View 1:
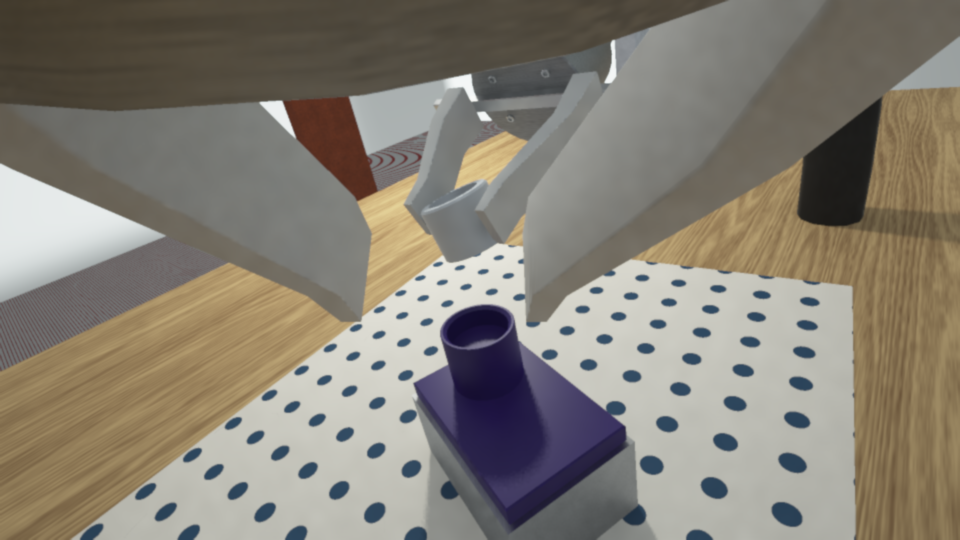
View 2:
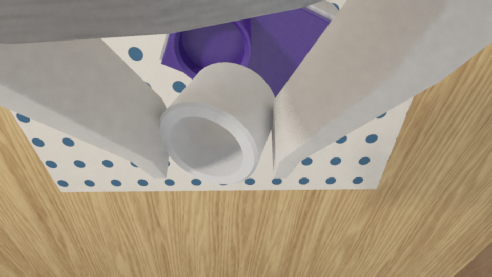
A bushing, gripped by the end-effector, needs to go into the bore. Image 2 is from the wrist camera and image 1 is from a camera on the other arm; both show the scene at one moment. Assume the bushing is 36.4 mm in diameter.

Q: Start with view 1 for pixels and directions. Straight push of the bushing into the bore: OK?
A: Not yet. Tilt the bushing's rear end 14 degrees right and 10 degrees to the near side, pivoting on its leading end. Move the bushing 10 mm left and 9 mm to the far side. Then push it straight in.
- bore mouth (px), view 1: (476, 325)
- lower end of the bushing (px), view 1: (477, 244)
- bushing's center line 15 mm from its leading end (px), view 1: (464, 218)
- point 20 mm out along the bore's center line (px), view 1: (470, 296)
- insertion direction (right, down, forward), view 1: [0.18, 0.87, 0.45]
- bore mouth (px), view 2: (211, 50)
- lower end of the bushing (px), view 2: (232, 104)
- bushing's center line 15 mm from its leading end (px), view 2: (219, 126)
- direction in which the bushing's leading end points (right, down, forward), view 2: [0.30, -0.63, 0.71]
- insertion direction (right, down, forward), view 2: [0.00, -0.63, 0.78]
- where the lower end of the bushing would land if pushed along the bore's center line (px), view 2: (236, 50)
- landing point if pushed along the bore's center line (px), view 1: (496, 330)
